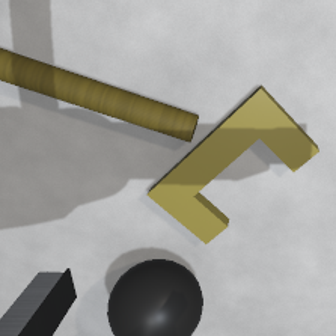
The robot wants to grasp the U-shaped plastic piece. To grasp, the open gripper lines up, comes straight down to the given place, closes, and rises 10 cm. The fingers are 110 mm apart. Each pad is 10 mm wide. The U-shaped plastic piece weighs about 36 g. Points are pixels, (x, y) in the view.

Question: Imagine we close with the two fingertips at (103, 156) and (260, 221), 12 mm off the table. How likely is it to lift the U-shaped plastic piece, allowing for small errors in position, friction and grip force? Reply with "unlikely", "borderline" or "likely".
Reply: borderline
